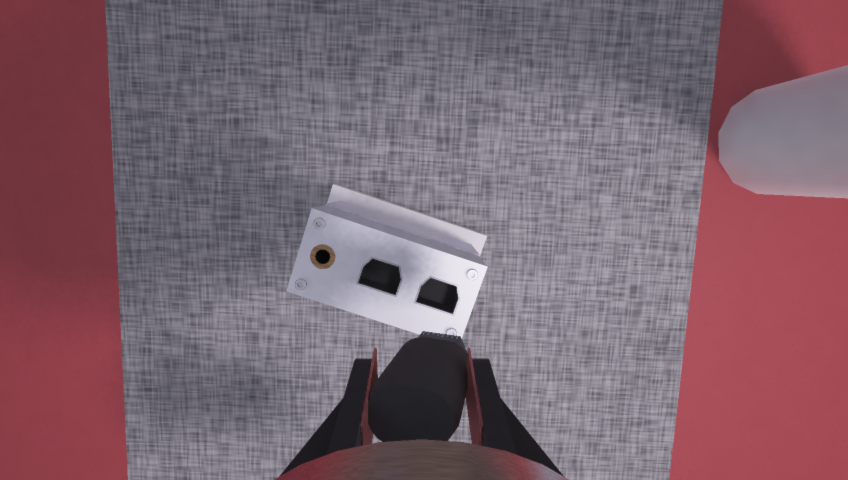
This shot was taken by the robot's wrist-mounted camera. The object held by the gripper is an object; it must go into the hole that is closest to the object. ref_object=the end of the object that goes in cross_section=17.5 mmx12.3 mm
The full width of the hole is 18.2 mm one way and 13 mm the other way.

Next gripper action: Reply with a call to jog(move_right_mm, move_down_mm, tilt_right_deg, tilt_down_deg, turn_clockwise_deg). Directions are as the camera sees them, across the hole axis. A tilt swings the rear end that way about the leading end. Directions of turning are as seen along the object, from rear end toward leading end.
jog(2.1, -2.4, 10, 3, 14)
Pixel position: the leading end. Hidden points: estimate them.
(439, 352)
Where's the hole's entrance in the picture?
(438, 295)
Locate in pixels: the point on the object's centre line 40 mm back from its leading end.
(415, 405)
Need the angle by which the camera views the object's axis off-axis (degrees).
20°
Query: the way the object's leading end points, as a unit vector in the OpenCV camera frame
[0.18, -0.07, 0.98]
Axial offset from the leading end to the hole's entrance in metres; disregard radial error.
Can't tell exactly when looking along the axis: roughly 0.0540 to 0.0760 m. A look from the side would help.
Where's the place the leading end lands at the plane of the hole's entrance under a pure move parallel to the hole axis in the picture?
(434, 299)
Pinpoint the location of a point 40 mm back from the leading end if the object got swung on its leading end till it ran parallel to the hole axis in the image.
(446, 416)
